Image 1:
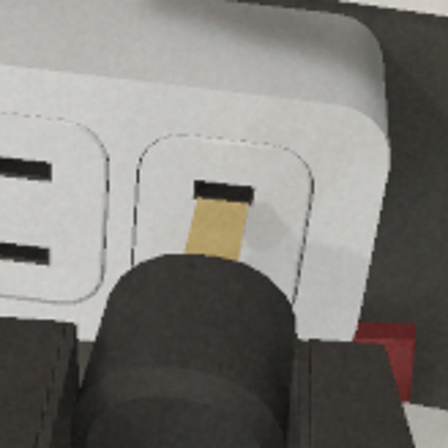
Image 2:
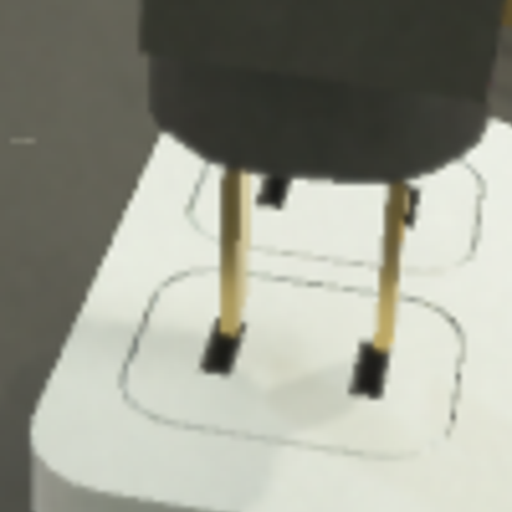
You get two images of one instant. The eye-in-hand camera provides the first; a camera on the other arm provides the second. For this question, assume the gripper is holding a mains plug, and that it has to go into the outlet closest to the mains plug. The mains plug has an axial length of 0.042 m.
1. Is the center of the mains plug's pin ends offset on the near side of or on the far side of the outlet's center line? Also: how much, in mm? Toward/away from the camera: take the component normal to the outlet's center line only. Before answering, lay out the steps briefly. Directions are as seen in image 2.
Image 2: tip at (309, 323), outlet at (296, 357)
Image 1: tip at (219, 247), outlet at (219, 236)
Let g be the gap along the axis, d the offset away from image 2's camera, and s the offset to the right in image 2
s ≈ 0.8 mm
In image 2 it looks 2.9 mm out along the axis: 0.78 g + 0.62 d = 2.9
In image 1 it looks 0.3 mm across the axis (right is positive): -0.99 d - 0.12 s = 0.3
Solving: g = 4.0 mm, d = -0.4 mm
Answer: Near side, 0.4 mm

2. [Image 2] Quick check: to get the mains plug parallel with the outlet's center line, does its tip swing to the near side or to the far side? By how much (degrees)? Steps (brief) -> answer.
If it were straight, the mains plug would be seen about 53° from end-on
It's seen about 55° from end-on
Its back end leans 55 - 53 = 2° to the far side, so its tip points to the near side
Answer: Far side, 2°

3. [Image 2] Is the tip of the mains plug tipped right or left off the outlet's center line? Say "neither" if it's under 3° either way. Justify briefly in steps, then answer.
Tip at (309, 323)
20 mm back along its center line: (320, 109)
If it were straight, that would be at (328, 115)
The difference has a component of 8.7 px left
At about 13.08 px/mm, that's 8.7 / 13.08 = 0.7 mm
Its back end leans asin(0.7 / 20) = 2° that way, so its tip points right
Answer: neither
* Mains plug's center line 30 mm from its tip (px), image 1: (188, 400)
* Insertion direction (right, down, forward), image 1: [0.08, -0.61, 0.79]
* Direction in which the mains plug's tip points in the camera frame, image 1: [0.12, -0.63, 0.77]
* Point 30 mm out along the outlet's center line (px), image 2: (323, 43)
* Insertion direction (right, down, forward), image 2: [-0.04, 0.83, 0.55]
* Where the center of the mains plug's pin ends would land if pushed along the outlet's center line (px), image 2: (305, 361)
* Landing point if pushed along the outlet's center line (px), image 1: (222, 230)
